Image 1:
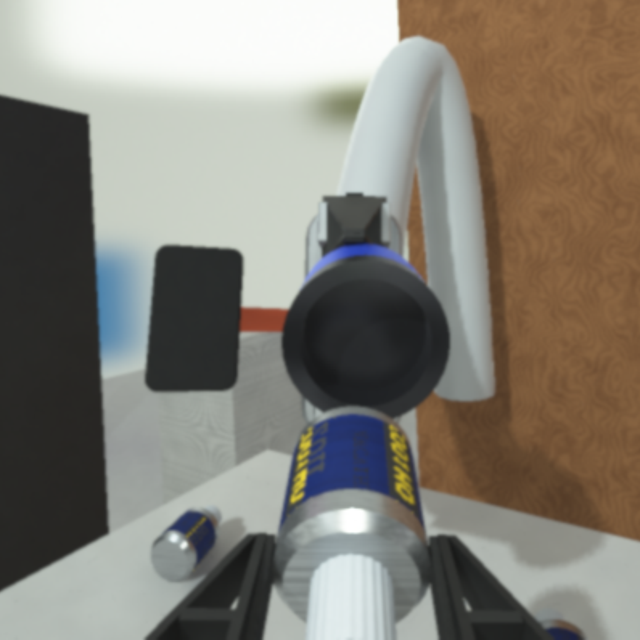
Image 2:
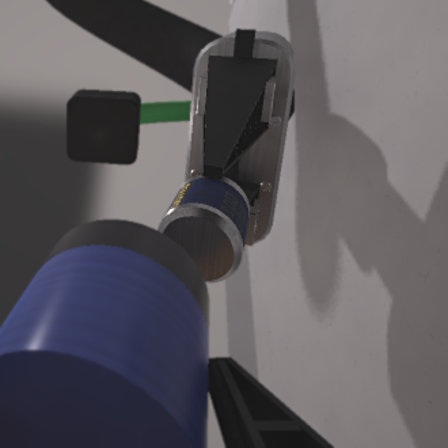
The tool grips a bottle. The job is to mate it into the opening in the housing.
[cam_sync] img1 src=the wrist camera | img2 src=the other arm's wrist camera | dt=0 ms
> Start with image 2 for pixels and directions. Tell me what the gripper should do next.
Tilt the bottle's rear end 9.0° left, pivoting on its leading end. Move the bottle 16.9 mm left and 4.9 mm away from the camera. Then guide it straight in.
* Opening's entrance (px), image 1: (365, 343)
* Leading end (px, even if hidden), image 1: (353, 451)
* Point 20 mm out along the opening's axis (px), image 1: (368, 372)
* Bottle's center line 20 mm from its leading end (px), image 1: (352, 529)
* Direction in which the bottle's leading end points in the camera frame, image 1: [0.00, -0.28, 0.96]
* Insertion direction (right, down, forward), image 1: [-0.01, -0.13, 0.99]
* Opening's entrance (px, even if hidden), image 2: (123, 294)
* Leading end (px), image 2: (196, 249)
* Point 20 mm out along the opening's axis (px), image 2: (136, 250)
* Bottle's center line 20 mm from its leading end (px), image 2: (208, 217)
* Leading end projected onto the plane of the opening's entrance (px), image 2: (192, 297)
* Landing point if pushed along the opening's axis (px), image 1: (353, 408)
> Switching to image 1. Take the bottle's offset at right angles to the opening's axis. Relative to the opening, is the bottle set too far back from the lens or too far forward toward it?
Too far back from the lens, 17.2 mm.
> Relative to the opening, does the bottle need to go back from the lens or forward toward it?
Forward toward the lens, 17.2 mm.
